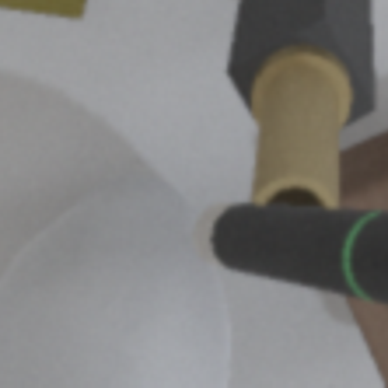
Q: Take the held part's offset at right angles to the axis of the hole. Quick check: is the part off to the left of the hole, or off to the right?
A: It's off to the left.
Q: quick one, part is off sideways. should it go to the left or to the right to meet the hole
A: to the right
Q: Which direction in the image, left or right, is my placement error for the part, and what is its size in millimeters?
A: Left, 10.8 mm
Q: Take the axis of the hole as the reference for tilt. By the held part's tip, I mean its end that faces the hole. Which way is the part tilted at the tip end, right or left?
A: Left
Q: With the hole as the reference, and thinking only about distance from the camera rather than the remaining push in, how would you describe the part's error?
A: Further from the camera than the target
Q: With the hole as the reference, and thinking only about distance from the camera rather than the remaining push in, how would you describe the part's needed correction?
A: Closer to the camera
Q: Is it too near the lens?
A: No
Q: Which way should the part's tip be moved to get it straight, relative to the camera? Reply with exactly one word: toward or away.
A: toward
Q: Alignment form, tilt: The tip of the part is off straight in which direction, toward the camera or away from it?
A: The tip is off straight by 27° away from the camera.
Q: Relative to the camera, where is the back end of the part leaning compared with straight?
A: Toward the camera
